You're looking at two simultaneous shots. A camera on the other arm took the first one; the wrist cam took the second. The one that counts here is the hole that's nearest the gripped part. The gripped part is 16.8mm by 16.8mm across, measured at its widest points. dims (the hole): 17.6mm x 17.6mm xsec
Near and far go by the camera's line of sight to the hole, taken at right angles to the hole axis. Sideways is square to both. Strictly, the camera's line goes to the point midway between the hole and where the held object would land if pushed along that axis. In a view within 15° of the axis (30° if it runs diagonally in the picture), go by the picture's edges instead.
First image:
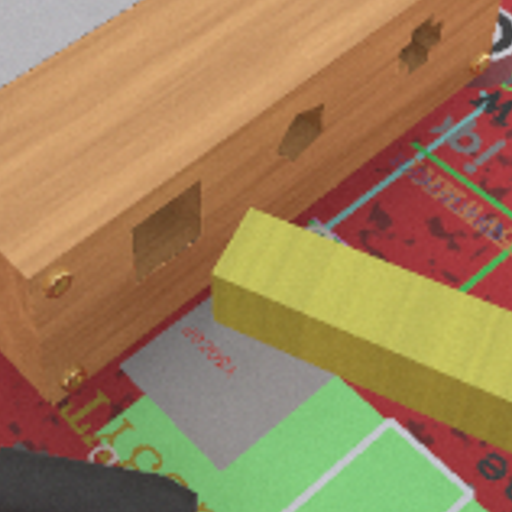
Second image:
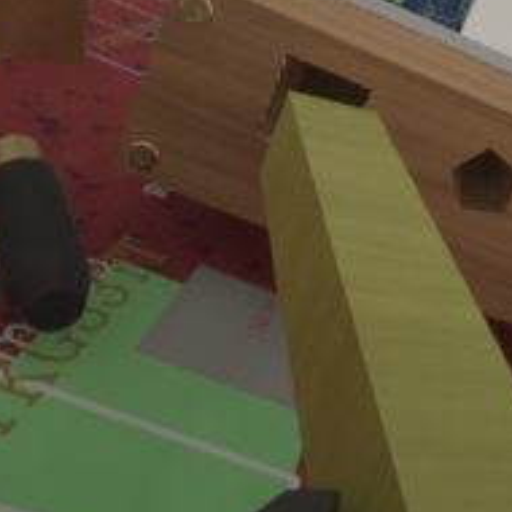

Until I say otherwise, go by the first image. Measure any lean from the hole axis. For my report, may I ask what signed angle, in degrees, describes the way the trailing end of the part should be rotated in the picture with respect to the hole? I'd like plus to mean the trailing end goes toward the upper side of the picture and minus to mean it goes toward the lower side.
-17°

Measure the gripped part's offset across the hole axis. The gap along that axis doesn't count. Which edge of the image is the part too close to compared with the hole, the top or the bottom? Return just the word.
top

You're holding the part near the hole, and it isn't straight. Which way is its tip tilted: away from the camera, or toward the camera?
toward

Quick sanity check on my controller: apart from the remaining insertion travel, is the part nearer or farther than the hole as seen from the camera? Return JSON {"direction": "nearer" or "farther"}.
{"direction": "farther"}

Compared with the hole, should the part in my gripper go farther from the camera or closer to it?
It should go closer to the camera.
